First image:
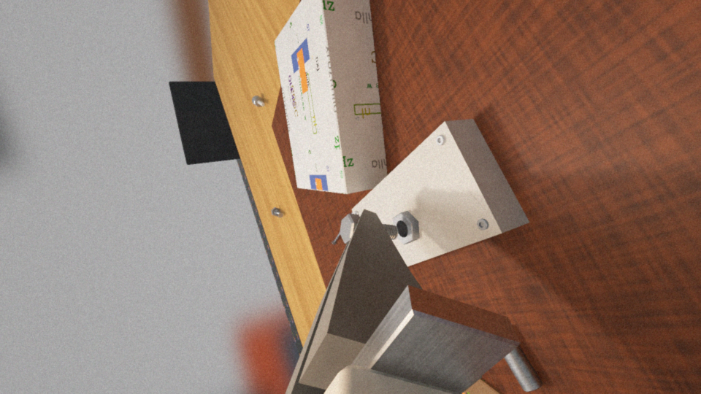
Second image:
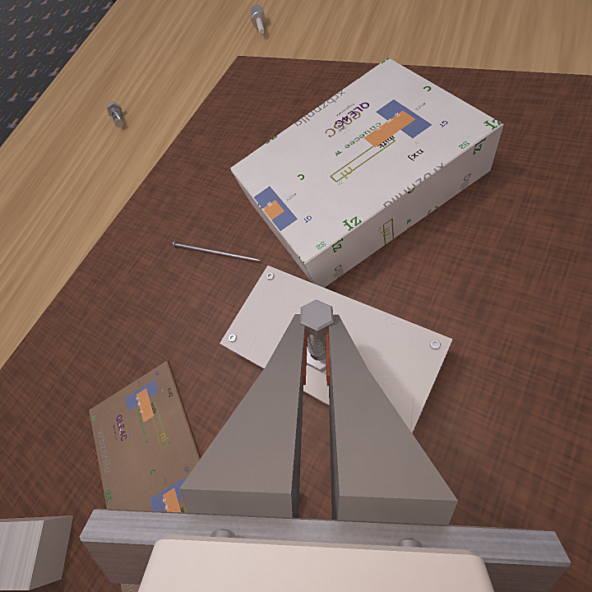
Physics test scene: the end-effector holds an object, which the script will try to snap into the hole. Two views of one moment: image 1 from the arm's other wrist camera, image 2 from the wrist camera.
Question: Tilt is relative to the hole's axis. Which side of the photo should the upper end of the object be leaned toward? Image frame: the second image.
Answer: The left.
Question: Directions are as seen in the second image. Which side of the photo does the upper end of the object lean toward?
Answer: The right.
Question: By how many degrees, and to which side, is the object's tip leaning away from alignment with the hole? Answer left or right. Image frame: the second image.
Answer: 13 degrees, left
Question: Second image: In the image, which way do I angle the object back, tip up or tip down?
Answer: Tip up
